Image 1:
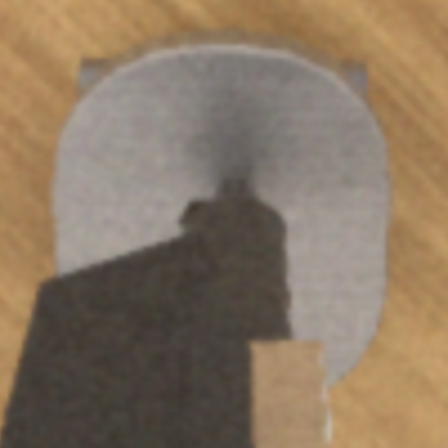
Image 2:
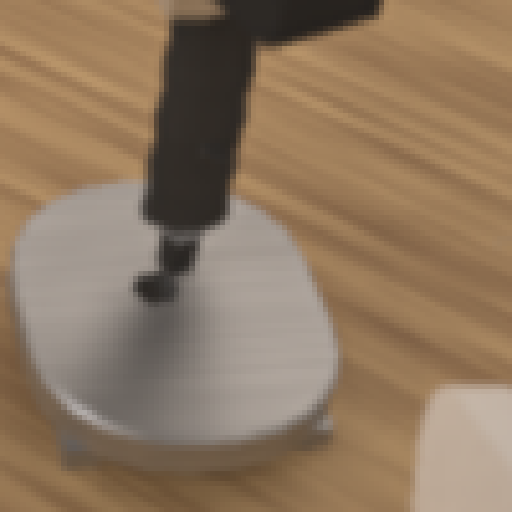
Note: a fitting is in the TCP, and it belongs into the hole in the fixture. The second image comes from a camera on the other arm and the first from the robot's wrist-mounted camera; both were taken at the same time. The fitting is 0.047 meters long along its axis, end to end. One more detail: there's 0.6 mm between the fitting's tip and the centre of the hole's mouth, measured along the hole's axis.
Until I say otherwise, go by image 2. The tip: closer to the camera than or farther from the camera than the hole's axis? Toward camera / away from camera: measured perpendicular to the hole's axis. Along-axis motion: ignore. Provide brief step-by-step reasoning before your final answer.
Image 2: tip at (175, 263), hole at (155, 287)
Image 1: tip at (234, 197), hole at (206, 221)
Let g be the gap along the axis, d the offset away from image 2's camera, and s the offset to the right in image 2
s ≈ 1.3 mm
In image 2 it looks 2.4 mm out along the axis: 0.75 g + 0.66 d = 2.4
In image 1 it looks -1.9 mm out along the axis: 0.46 g - 0.84 d + 0.28 s = -1.9
Solving: g = 0.6 mm, d = 3.0 mm
Answer: farther
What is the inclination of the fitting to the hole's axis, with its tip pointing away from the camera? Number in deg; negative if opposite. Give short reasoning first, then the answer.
If it were straight, the fitting would be seen about 49° from end-on
It's seen about 49° from end-on
Its rear end leans 49 - 49 = 0°
Answer: 0
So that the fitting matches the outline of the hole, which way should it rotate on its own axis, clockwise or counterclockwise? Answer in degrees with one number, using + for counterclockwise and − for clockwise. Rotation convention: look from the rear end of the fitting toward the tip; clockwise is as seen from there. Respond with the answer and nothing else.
-4
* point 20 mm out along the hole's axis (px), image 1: (201, 353)
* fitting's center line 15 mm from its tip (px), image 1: (234, 291)
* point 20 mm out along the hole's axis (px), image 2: (186, 103)
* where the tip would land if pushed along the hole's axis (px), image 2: (174, 268)
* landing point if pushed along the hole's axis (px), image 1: (234, 194)
